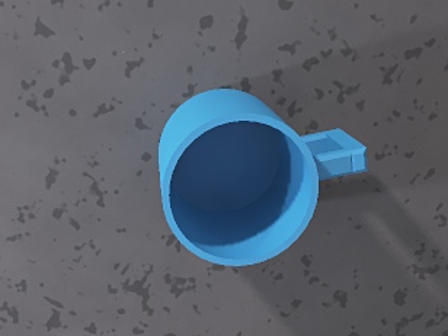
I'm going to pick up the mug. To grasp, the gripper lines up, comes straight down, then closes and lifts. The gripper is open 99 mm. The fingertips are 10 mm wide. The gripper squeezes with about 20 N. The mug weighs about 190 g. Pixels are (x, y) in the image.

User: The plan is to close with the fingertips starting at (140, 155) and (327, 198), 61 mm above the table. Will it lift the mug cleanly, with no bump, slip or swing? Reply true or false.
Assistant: true
